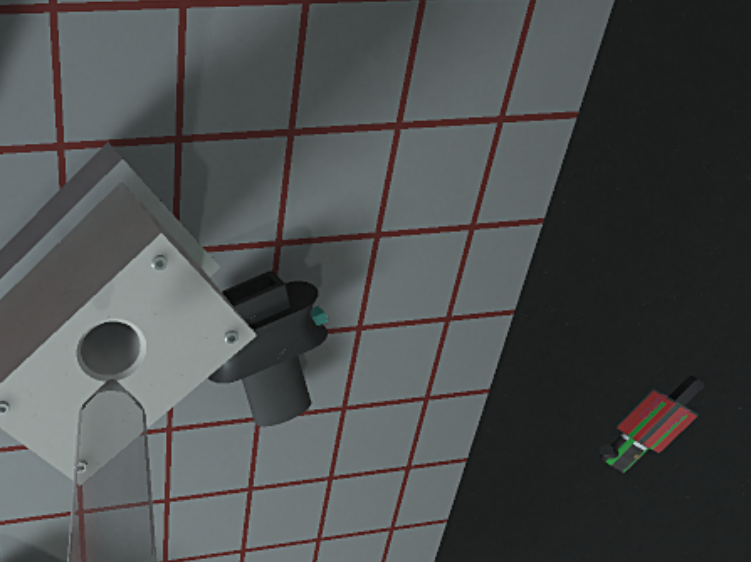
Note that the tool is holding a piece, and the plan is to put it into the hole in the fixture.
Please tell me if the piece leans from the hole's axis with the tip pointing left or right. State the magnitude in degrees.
10° right

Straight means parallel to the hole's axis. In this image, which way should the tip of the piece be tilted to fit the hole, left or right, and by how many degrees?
Left, 10 degrees

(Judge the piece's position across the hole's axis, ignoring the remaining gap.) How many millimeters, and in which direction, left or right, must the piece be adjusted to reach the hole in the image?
3.1 mm, right

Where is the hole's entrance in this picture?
[111, 351]

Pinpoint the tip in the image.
[112, 386]

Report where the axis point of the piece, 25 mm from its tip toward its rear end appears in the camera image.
[112, 446]

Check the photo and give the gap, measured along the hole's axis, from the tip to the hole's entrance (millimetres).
14.3

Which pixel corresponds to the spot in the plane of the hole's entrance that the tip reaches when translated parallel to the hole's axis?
[102, 359]
